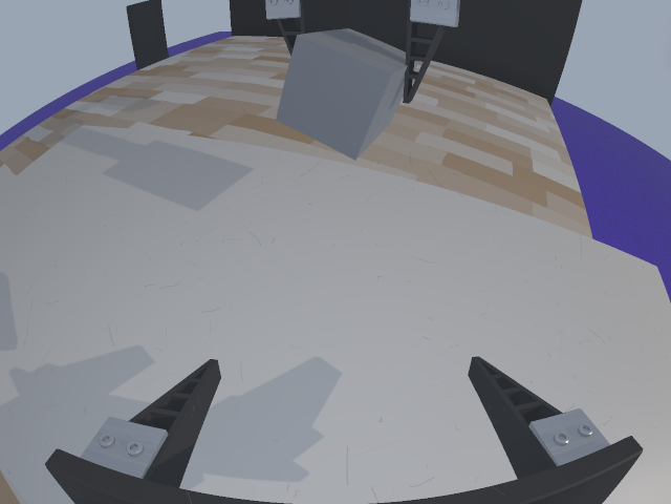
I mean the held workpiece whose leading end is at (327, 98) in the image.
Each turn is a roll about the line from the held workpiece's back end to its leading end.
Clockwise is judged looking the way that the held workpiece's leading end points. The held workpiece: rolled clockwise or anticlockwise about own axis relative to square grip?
Anticlockwise
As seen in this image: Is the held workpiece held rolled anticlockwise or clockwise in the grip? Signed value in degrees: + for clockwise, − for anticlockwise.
+19
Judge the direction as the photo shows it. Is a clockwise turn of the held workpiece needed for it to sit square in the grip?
No
